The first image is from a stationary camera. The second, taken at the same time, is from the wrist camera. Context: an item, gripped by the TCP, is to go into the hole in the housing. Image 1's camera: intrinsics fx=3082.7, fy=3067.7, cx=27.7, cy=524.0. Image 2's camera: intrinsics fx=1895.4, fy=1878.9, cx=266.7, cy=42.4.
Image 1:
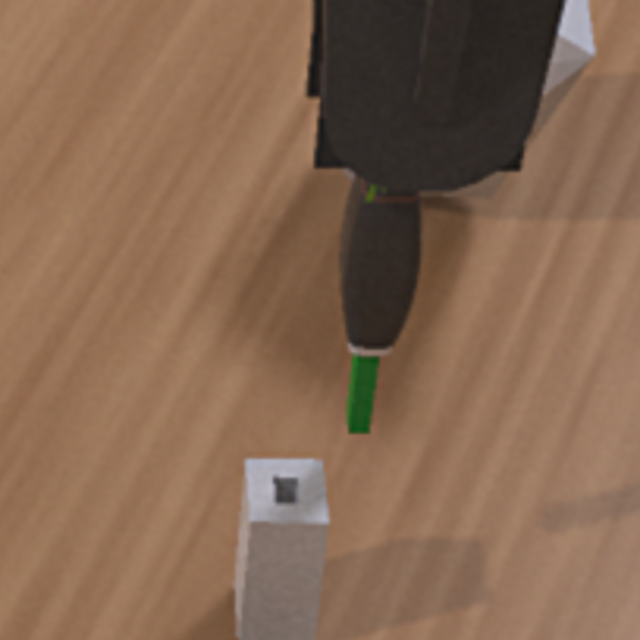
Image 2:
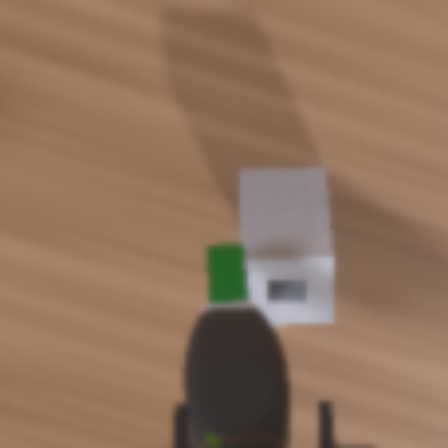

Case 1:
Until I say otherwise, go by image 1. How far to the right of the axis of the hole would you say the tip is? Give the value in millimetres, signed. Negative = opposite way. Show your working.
Tip at (357, 422), hole at (286, 490)
Gap along the axis ≈ 3.9 mm
Pushed straight in, it lands at (353, 451)
Its miss has a component of 62.1 px right
Scale that way ≈ 10.16 px/mm
Offset = 62.1 / 10.16 = 6.1 mm
So: 6.1
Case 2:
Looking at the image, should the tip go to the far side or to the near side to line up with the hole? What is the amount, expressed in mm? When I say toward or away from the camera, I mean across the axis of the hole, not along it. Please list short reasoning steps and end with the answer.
Image 1: tip at (357, 422), hole at (286, 490)
Image 2: tip at (225, 253), hole at (287, 291)
Let g be the gap along the axis, d the offset away from image 1's camera, and s the offset to the right in image 1
s ≈ 6.1 mm
In image 1 it looks 7.4 mm out along the axis: 0.73 g + 0.68 d - 0.01 s = 7.4
In image 2 it looks -5.6 mm across the axis (right is positive): -0.98 d + 0.18 s = -5.6
Solving: g = 3.9 mm, d = 6.8 mm
So: 6.8 mm to the near side
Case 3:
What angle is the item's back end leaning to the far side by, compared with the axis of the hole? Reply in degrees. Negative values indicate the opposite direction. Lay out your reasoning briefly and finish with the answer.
If it were straight, the item would be seen about 48° from end-on
It's seen about 46° from end-on
Its back end leans 48 - 46 = 2° to the near side, so its tip points to the far side
So: -2
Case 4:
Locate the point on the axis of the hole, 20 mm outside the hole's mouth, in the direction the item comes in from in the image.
(303, 335)
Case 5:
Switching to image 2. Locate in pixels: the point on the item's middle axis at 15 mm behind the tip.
(232, 344)
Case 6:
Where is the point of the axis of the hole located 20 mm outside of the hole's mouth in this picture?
(293, 416)
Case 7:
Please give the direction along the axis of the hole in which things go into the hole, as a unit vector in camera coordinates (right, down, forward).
[-0.02, -0.43, 0.90]
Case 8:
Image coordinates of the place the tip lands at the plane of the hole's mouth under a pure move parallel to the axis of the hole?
(225, 231)
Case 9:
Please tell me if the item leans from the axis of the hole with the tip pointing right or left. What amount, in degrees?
3° left
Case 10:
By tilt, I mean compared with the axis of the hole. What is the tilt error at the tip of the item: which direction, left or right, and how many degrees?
Left, 3°
